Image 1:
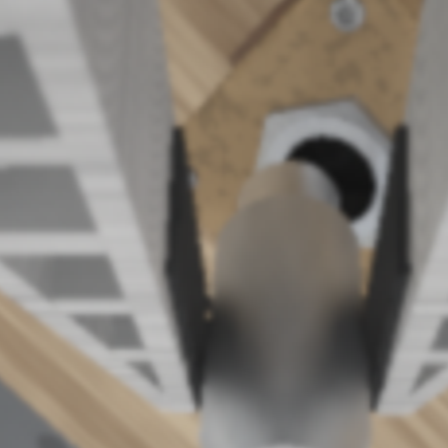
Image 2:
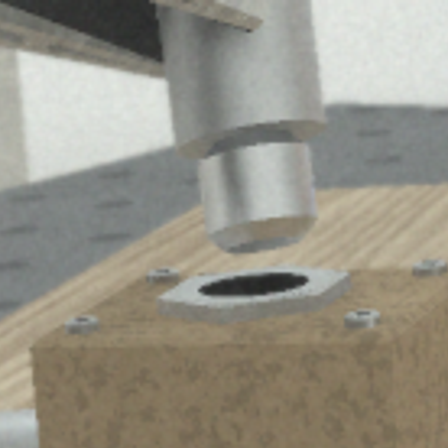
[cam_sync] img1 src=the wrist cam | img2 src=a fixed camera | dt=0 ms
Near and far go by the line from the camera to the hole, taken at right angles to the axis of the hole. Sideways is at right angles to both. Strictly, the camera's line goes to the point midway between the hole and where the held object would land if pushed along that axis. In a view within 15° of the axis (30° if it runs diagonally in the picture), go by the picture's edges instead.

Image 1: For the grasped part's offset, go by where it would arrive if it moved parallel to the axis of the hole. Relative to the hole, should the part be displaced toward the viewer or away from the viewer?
Toward the viewer

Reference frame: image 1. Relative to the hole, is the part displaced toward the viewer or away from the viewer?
Away from the viewer

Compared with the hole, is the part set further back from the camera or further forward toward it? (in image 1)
Further back

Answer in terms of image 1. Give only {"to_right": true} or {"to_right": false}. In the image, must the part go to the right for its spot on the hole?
{"to_right": true}

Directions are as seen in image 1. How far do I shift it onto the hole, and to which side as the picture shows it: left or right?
3.8 mm to the right

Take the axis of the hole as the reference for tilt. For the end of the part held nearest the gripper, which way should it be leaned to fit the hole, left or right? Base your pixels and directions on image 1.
left

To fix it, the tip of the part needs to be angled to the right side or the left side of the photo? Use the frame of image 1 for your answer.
It needs to be angled to the right side.

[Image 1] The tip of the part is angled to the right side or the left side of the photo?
It is angled to the left side.
